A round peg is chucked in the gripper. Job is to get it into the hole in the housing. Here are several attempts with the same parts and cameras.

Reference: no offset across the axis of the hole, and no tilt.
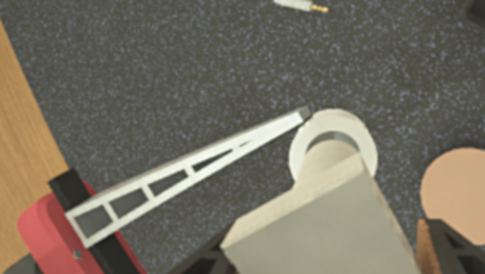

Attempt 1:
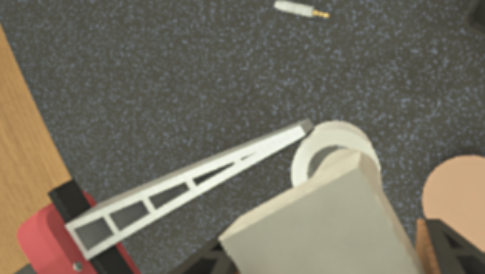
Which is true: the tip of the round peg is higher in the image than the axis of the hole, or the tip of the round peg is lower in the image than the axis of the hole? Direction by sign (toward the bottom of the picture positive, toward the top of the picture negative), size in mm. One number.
-2

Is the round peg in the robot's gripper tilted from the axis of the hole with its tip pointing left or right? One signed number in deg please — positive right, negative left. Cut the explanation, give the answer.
+4

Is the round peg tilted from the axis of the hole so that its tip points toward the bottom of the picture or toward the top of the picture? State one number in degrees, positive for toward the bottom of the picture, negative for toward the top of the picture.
+2

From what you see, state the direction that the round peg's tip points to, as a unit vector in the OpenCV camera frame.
[0.10, -0.21, 0.97]

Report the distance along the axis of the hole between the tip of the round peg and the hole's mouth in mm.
Unclear from nearly end-on: about 17 to 37 mm. A side view would help.

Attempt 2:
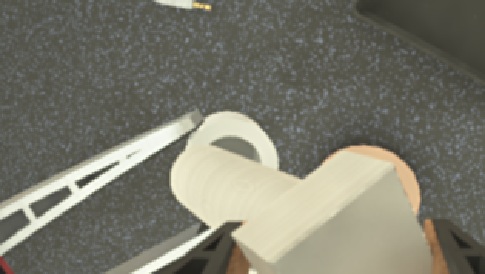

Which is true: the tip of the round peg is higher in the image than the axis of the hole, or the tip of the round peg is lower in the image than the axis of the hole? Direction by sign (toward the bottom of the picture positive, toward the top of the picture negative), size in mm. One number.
+1

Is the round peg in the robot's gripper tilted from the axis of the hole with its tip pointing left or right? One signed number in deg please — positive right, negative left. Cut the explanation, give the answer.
-18

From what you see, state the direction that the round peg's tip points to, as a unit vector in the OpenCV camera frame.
[-0.50, -0.22, 0.84]

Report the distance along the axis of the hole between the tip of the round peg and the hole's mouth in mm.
Unclear from nearly end-on: about 8 to 27 mm. A side view would help.
